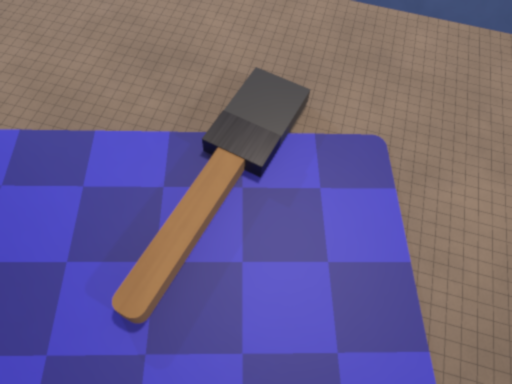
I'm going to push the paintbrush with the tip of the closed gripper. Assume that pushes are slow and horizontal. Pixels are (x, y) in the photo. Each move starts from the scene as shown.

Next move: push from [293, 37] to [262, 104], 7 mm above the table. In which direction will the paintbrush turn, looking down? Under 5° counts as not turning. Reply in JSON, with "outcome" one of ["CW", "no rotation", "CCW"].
{"outcome": "no rotation"}

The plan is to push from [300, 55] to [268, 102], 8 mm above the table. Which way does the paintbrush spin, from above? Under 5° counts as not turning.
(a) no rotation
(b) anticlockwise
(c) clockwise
a

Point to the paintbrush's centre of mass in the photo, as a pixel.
[229, 161]

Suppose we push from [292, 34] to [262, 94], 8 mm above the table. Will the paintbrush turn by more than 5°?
No

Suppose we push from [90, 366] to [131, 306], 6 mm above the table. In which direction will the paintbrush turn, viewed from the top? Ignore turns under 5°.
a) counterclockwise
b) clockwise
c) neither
c
